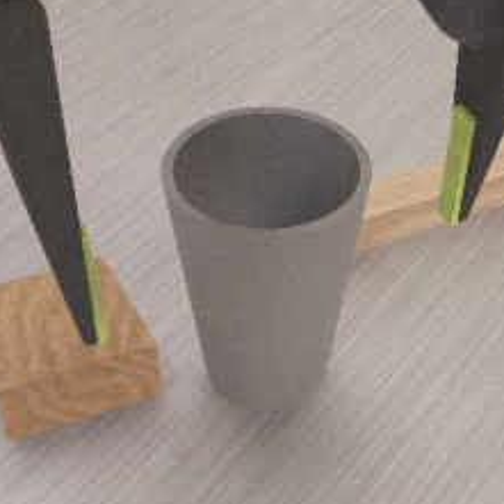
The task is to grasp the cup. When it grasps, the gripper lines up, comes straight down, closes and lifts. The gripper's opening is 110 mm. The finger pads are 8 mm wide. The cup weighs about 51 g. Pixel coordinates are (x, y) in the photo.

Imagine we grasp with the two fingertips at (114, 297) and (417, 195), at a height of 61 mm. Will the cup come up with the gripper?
Yes.
